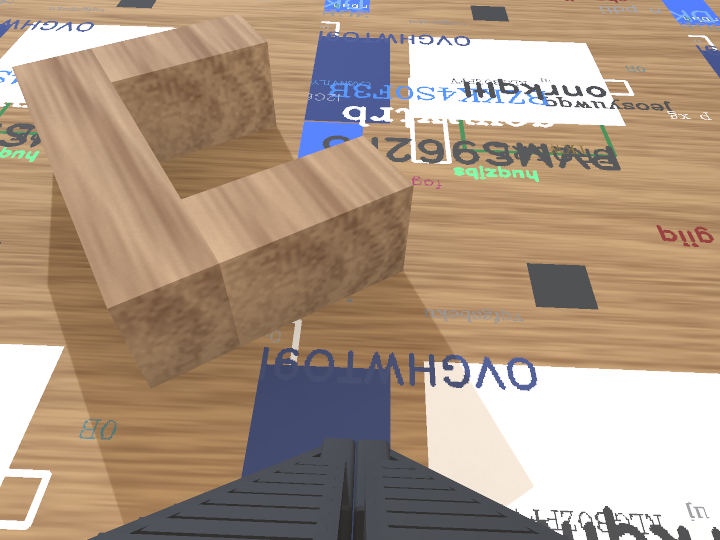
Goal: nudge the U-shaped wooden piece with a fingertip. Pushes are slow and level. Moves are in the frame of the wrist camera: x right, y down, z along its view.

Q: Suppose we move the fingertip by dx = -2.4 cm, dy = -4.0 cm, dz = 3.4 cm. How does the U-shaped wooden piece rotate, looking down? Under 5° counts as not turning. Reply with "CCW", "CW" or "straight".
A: straight

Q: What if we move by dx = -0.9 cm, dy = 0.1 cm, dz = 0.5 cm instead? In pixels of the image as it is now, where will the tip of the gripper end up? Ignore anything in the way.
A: [310, 456]

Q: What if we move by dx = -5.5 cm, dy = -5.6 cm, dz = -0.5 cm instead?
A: [65, 176]

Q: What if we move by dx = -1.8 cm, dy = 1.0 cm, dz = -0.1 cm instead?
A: [264, 514]

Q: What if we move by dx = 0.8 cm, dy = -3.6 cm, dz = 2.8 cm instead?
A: [389, 277]
